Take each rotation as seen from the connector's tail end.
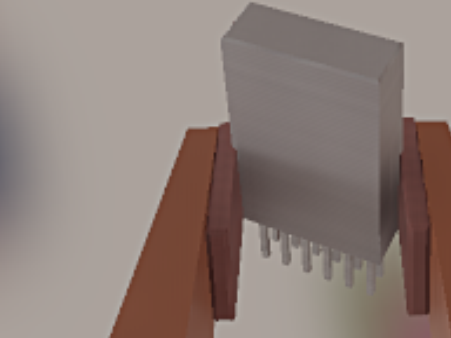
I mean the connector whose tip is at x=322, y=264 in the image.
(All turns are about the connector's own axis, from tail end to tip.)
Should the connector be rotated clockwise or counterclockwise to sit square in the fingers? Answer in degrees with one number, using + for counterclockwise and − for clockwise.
25
